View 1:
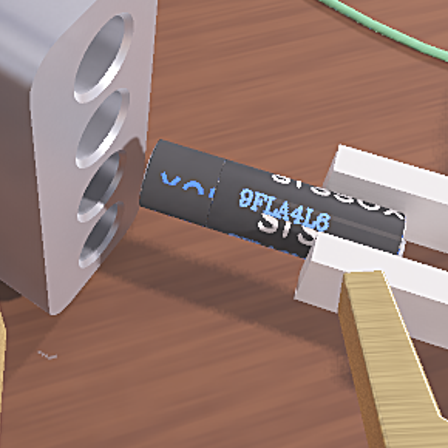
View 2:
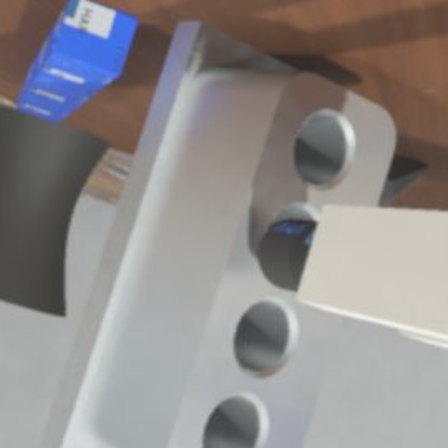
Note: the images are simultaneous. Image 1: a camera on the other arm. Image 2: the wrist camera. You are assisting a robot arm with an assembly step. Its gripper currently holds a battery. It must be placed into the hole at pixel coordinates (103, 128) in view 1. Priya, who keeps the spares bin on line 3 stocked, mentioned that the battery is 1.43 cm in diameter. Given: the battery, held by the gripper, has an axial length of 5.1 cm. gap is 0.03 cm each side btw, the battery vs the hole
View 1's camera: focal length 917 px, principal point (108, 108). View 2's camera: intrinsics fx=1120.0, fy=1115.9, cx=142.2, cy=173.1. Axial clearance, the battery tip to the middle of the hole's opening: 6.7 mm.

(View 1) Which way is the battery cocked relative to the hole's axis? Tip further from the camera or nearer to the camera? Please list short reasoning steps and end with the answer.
If it were straight, the battery would be seen about 74° from end-on
It's seen about 84° from end-on
Its rear end leans 84 - 74 = 10° further from the camera, so its tip points nearer to the camera
=> Nearer
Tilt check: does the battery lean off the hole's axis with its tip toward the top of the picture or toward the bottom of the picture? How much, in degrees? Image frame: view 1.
14° down
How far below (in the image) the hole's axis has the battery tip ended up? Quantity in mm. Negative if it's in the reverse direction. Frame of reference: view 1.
2.7
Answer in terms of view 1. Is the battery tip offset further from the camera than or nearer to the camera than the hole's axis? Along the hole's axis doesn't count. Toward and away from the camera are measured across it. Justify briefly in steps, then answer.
View 1: tip at (149, 172), hole at (103, 128)
View 2: tip at (289, 254), hole at (266, 337)
Let g be the gap along the axis, d the offset away from view 1's camera, and s the offset downward in view 1
s ≈ 2.7 mm
In view 1 it looks 12.5 mm out along the axis: 0.94 g + 0.33 d = 12.5
In view 2 it looks -17.2 mm across the axis (down is positive): -0.85 d - 0.52 s = -17.2
Solving: g = 6.8 mm, d = 18.6 mm
=> Further
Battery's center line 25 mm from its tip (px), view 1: (269, 209)
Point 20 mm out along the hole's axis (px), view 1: (194, 182)
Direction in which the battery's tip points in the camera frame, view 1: [-0.94, -0.29, 0.17]
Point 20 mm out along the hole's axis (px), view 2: (333, 361)
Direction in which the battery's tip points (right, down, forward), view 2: [-0.32, 0.00, 0.95]
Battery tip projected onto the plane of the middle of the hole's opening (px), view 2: (268, 248)
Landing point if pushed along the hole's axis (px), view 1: (122, 155)
